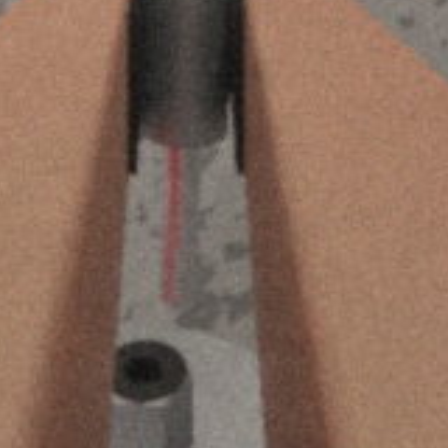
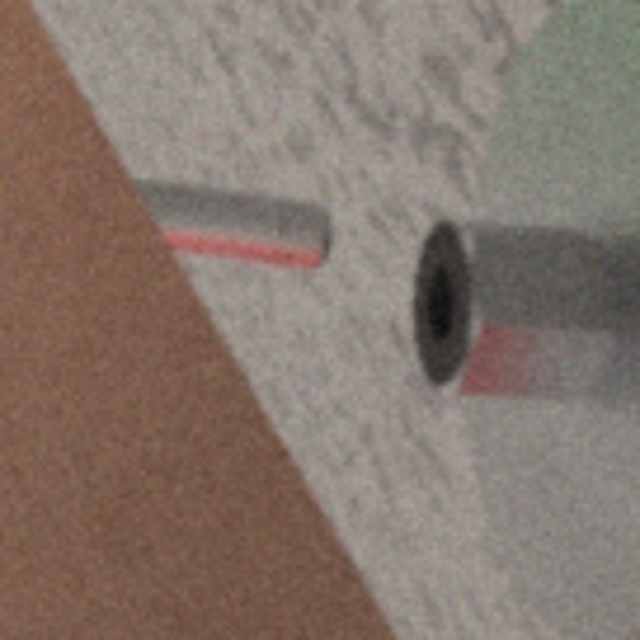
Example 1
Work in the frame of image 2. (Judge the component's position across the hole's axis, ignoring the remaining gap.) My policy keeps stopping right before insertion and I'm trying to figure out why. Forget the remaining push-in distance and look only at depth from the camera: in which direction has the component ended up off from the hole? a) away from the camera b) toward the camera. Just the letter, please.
b

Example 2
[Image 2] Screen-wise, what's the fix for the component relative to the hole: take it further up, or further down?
Take it further down on the screen.

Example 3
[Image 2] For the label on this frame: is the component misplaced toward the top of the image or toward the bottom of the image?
Top

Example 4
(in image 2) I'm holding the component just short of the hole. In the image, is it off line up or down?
up

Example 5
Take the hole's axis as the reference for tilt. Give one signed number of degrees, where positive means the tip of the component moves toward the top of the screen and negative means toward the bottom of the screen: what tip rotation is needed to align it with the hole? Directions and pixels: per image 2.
4
